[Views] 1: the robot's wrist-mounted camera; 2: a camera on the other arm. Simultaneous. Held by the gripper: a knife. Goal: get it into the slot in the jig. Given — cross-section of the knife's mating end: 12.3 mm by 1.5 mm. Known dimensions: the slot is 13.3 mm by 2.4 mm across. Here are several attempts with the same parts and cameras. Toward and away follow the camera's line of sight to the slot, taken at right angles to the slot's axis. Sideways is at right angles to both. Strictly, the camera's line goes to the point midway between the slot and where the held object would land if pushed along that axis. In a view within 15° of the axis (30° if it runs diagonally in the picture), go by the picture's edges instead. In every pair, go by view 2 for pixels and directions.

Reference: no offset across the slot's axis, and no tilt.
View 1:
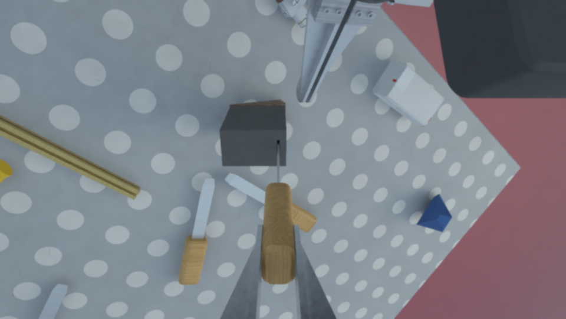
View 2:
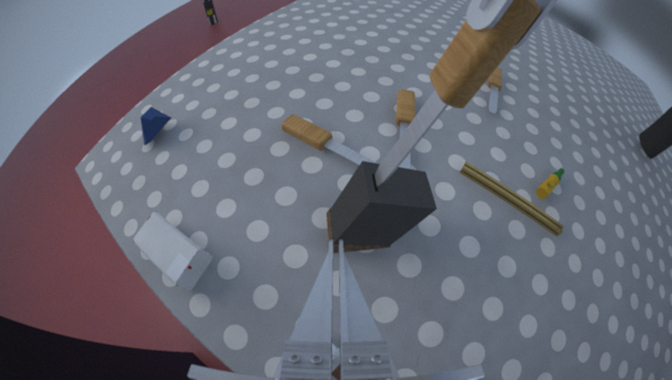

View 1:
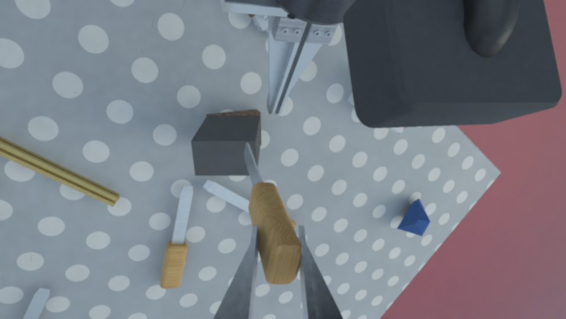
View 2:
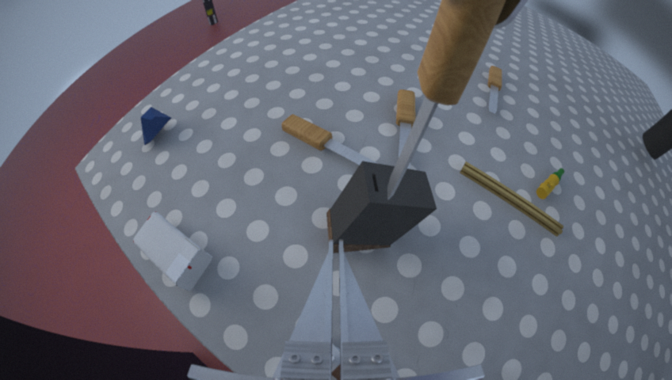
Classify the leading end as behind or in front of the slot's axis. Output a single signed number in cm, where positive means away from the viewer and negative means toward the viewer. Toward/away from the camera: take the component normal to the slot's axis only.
-0.94
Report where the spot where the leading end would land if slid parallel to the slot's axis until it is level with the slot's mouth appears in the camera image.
(380, 201)
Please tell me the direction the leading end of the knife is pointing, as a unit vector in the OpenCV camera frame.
[-0.11, 0.56, 0.82]
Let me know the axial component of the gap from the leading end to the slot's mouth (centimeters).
0.98 cm

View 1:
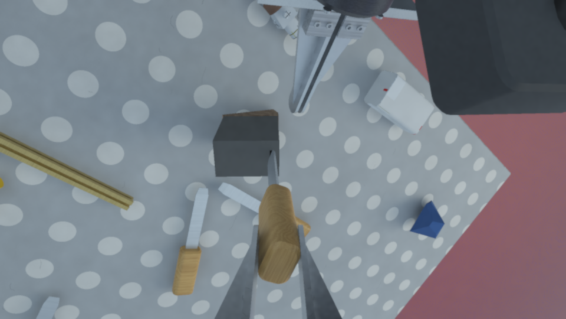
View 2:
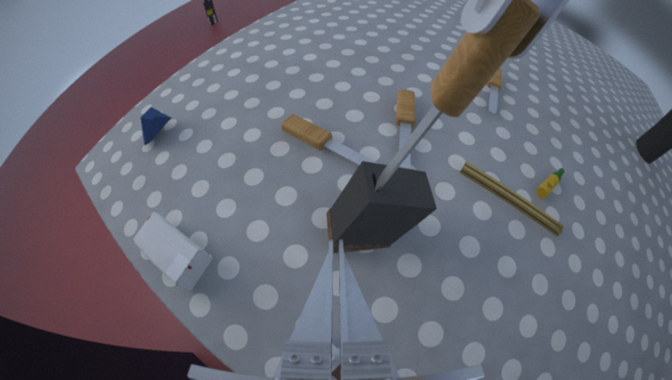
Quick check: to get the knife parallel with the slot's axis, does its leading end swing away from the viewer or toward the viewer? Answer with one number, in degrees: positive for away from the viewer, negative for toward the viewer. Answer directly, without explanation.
-2.4
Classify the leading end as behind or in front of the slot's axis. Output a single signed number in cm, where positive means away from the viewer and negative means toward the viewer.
-0.22
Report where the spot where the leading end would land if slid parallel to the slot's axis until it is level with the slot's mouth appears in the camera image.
(376, 186)
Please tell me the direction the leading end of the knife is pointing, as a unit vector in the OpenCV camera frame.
[-0.30, 0.50, 0.81]
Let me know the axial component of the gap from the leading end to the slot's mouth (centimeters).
0.03 cm

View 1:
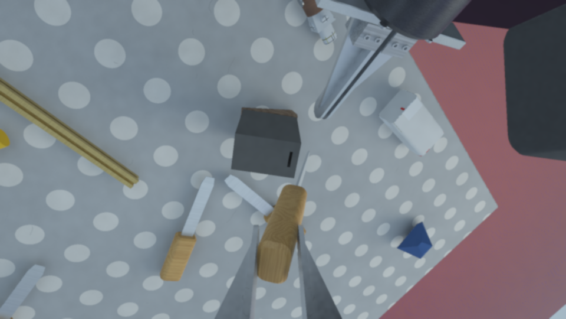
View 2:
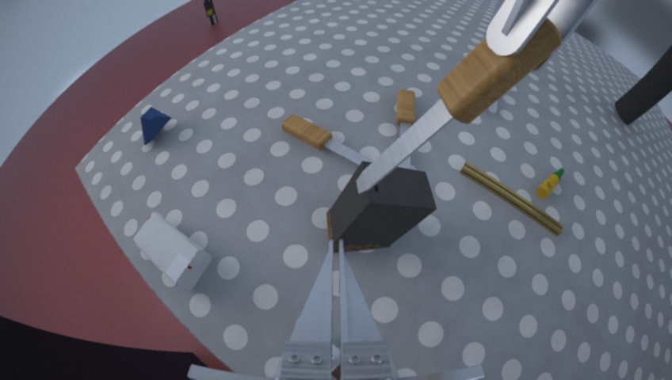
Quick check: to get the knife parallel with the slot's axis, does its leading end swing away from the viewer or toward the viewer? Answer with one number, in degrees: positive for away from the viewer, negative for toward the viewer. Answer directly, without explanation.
7.4
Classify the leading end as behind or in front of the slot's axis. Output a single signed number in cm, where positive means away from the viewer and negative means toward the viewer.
-1.31
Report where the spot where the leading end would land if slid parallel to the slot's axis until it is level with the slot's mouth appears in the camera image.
(356, 188)
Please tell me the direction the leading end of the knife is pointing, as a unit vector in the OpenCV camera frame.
[-0.52, 0.49, 0.70]
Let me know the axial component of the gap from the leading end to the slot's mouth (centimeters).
0.16 cm

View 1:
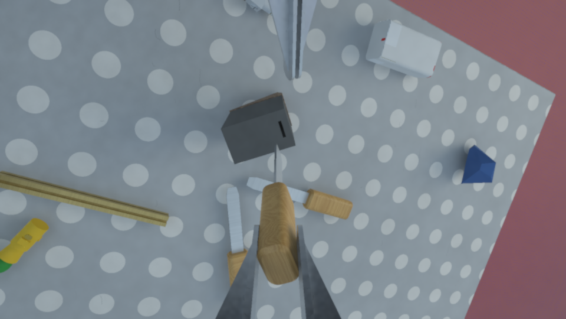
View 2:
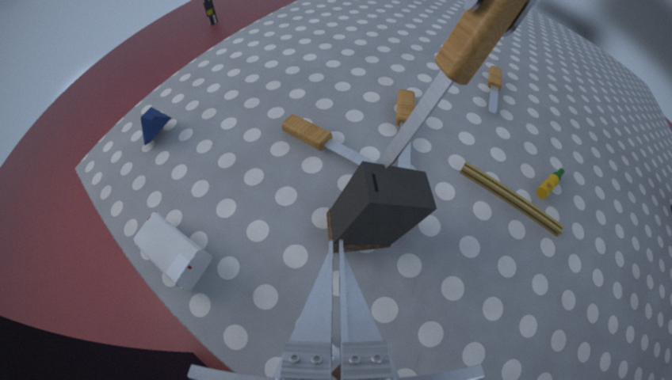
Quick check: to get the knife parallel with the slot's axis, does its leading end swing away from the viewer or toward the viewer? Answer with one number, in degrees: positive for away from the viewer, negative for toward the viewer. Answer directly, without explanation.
5.2
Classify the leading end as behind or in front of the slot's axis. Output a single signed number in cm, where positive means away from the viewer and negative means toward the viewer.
1.45
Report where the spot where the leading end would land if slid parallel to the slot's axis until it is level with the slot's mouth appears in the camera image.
(381, 167)
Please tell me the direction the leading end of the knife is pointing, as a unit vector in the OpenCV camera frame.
[-0.36, 0.59, 0.72]
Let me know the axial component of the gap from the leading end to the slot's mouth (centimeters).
0.41 cm

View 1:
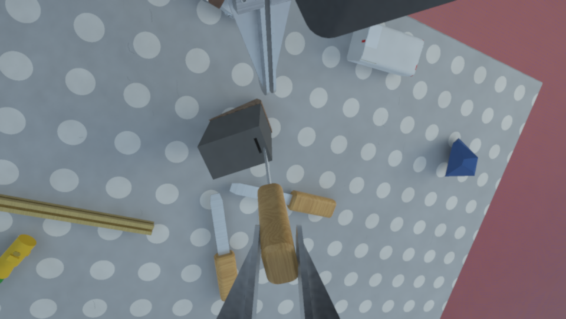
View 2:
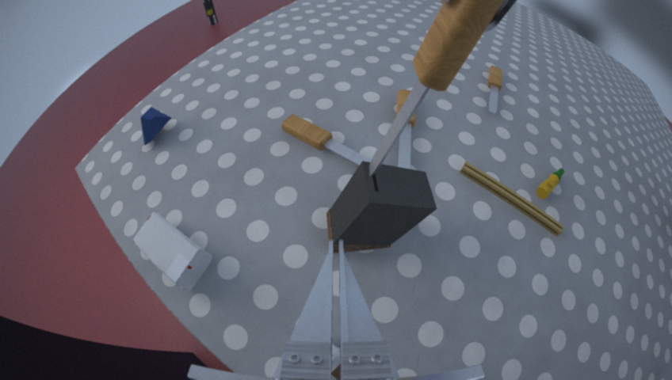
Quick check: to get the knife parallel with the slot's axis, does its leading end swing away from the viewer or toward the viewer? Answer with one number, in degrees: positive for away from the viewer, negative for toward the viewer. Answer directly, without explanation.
-2.0
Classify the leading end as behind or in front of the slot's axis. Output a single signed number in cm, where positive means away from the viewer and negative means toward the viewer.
0.20
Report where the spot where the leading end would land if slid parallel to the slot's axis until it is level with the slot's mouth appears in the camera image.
(367, 174)
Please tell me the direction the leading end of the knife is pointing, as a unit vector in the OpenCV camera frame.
[-0.27, 0.54, 0.80]
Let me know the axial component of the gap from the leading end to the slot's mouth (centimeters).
0.31 cm
